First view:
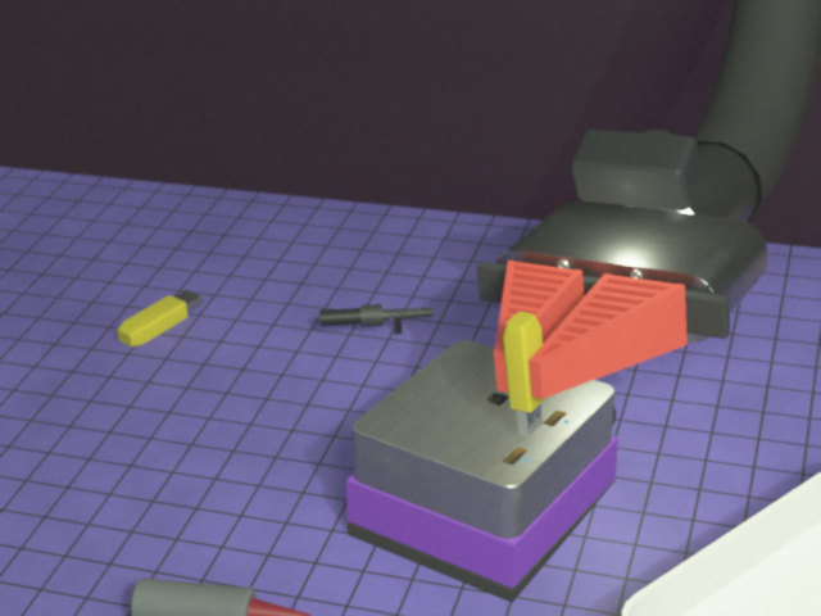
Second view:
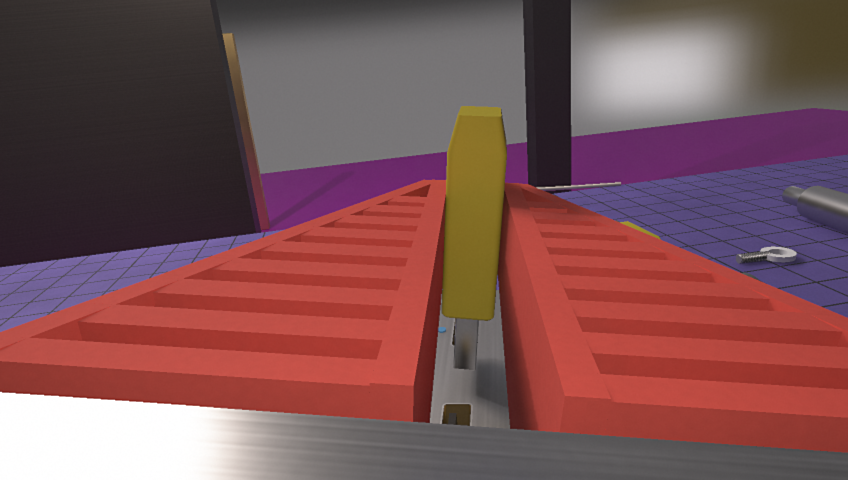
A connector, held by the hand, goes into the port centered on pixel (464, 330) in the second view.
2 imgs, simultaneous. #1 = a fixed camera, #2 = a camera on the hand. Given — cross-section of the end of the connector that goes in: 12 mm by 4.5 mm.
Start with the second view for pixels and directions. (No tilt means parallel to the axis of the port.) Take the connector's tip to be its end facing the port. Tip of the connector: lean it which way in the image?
Right
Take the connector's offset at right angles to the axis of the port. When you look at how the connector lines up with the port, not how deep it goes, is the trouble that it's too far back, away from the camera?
No
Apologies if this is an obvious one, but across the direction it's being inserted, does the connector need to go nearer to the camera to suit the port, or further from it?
further
